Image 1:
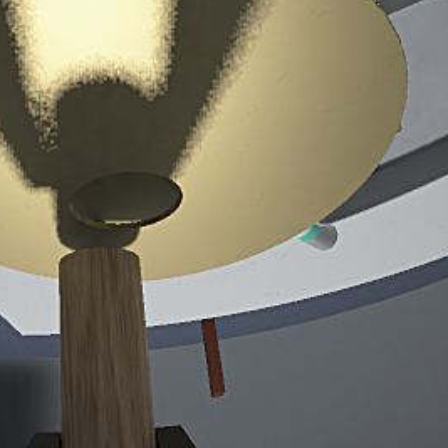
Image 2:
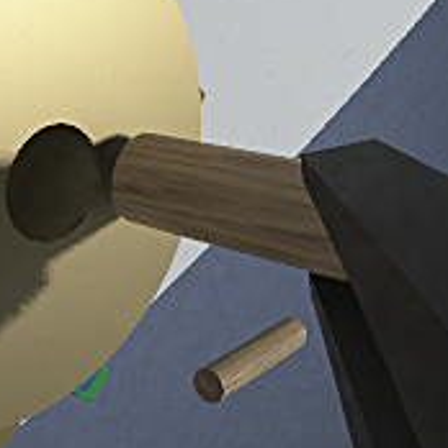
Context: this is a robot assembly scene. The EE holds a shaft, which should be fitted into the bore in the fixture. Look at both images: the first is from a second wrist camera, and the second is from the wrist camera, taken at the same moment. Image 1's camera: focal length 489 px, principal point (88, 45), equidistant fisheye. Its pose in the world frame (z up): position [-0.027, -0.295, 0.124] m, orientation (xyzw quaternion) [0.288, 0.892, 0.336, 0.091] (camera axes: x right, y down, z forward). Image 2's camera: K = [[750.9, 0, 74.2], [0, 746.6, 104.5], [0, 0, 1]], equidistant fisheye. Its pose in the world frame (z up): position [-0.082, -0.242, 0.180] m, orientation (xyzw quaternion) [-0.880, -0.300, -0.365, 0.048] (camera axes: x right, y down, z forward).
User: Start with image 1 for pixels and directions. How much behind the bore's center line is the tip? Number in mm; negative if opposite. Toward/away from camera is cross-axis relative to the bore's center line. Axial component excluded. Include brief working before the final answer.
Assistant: Image 1: tip at (99, 262), bore at (126, 203)
Image 2: tip at (142, 177), bore at (54, 184)
Let g be the gap along the axis, d the offset away from image 1's camera, and s the offset to the right in image 1
s ≈ -7.3 mm
In image 1 it looks 14.6 mm out along the axis: 0.86 g + 0.51 d + 0.02 s = 14.6
In image 2 it looks -7.2 mm across the axis (down is positive): -0.66 d - 0.75 s = -7.2
Solving: g = 5.8 mm, d = 19.2 mm
=> +19.2

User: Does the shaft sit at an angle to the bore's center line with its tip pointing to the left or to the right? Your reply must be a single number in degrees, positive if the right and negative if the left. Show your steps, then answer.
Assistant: Tip at (99, 262)
30 mm back along its center line: (105, 378)
If it were straight, that would be at (105, 378)
The difference has a component of 0.2 px to the right
At about 4.47 px/mm, that's 0.2 / 4.47 = 0.0 mm
Its back end leans asin(0.0 / 30) = 0° that way
=> 0
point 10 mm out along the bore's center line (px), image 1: (129, 242)
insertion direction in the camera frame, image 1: [-0.03, -0.65, 0.76]
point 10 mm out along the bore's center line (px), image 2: (87, 194)
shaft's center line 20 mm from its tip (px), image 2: (217, 194)
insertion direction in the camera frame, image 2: [-0.67, -0.14, 0.73]
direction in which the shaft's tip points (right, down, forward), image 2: [-0.70, -0.12, 0.70]
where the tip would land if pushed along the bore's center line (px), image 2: (123, 172)
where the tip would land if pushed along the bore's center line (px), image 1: (98, 242)

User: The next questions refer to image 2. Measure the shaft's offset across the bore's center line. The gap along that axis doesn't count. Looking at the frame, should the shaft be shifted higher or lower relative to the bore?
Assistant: Lower
